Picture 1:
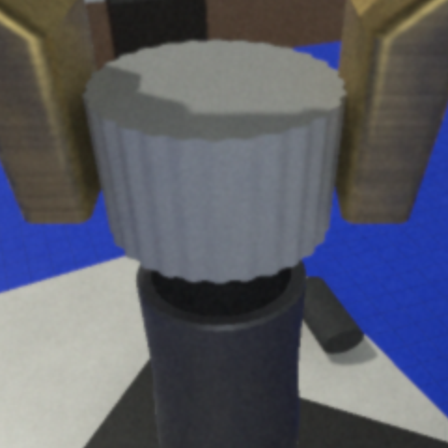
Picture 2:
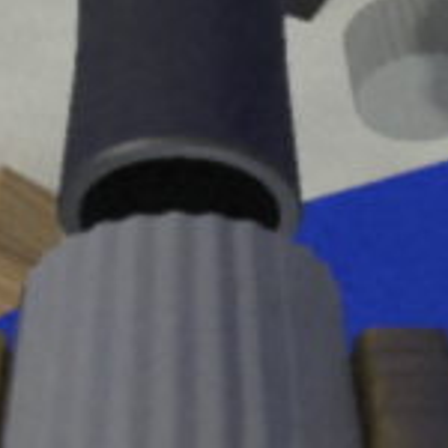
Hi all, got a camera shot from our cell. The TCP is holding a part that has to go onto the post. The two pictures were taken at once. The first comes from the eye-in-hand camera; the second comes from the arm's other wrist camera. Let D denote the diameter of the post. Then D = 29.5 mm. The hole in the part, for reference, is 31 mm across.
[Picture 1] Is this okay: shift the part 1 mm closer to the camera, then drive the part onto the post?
Yes. It's already straight, so go ahead.
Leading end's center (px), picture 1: (219, 215)
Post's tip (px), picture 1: (221, 270)
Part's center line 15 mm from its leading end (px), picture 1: (216, 118)
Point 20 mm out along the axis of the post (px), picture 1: (216, 157)
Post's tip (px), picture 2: (179, 217)
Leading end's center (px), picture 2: (180, 305)
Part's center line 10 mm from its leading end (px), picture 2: (179, 412)
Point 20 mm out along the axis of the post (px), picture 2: (177, 413)
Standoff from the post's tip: 10 mm
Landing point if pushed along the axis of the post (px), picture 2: (180, 215)
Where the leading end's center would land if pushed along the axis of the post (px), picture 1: (222, 268)
